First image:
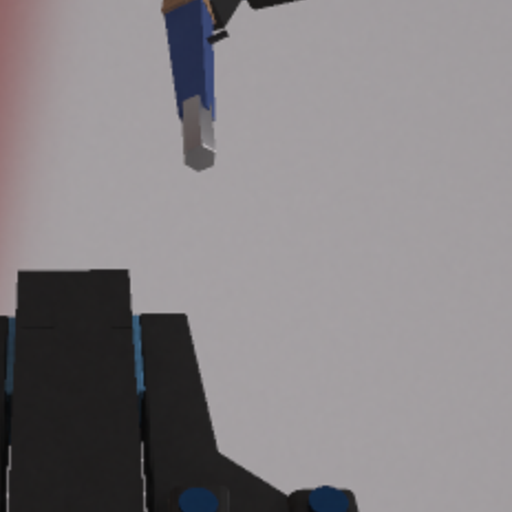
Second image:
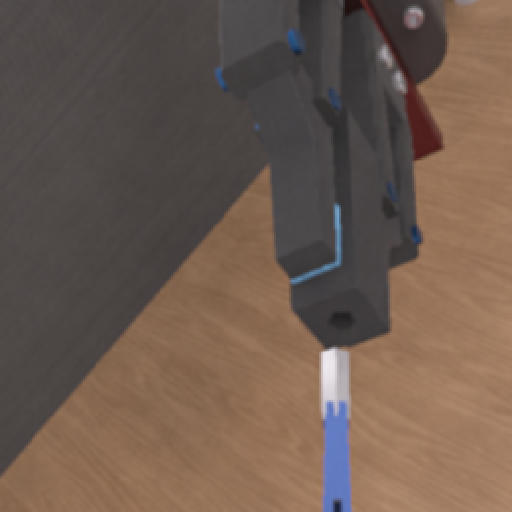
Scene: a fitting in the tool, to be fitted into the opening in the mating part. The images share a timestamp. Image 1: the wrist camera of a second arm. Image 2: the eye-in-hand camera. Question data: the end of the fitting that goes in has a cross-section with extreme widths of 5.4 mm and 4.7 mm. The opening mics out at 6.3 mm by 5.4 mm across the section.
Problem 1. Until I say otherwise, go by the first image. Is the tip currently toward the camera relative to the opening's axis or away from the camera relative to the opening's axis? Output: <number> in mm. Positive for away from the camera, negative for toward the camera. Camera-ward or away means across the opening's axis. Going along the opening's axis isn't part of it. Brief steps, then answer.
The first image: tip at [200, 158], opening at [73, 307]
The second image: tip at [335, 357], opening at [341, 321]
Let g be the gap along the axis, d the offset away from the first image's camera, and s the offset to the right in the first image
s ≈ 20.8 mm
In the first image it looks 23.1 mm out along the axis: 0.67 g - 0.74 d + 0.07 s = 23.1
In the second image it looks 6.0 mm out along the axis: 0.78 g + 0.22 d - 0.59 s = 6.0
Solving: g = 25.2 mm, d = -6.4 mm
Answer: -6.4
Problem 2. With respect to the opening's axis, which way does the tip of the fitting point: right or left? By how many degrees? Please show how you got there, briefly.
Tip at [200, 158]
30 mm back along its center line: [192, 61]
If it were straight, that would be at [185, 60]
The difference has a component of 6.7 px right
At about 5.73 px/mm, that's 6.7 / 5.73 = 1.2 mm
Its rear end leans asin(1.2 / 30) = 2° that way, so its tip points left
Answer: Left, 2 deg
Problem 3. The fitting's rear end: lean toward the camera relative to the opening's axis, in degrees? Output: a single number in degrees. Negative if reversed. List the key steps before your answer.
Tip at [200, 158]
30 mm back along its center line: [192, 61]
If it were straight, that would be at [185, 60]
The difference has a component of 1.7 px away from the camera
At about 5.08 px/mm, that's 1.7 / 5.08 = 0.3 mm
Its rear end leans asin(0.3 / 30) = 1° that way, so its tip points toward the camera
Answer: -1
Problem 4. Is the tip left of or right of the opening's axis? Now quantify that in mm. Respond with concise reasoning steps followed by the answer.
Tip at [200, 158], opening at [73, 307]
Gap along the axis ≈ 25.5 mm
Pushed straight in, it lands at [215, 262]
Its miss has a component of 144.9 px right
Scale that way ≈ 6.97 px/mm
Offset = 144.9 / 6.97 = 20.8 mm
Answer: Right, 20.8 mm
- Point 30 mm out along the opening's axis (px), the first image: [72, 186]
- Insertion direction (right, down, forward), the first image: [0.01, 0.70, -0.72]
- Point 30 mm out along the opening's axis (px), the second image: [347, 445]
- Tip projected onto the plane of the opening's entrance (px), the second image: [330, 244]
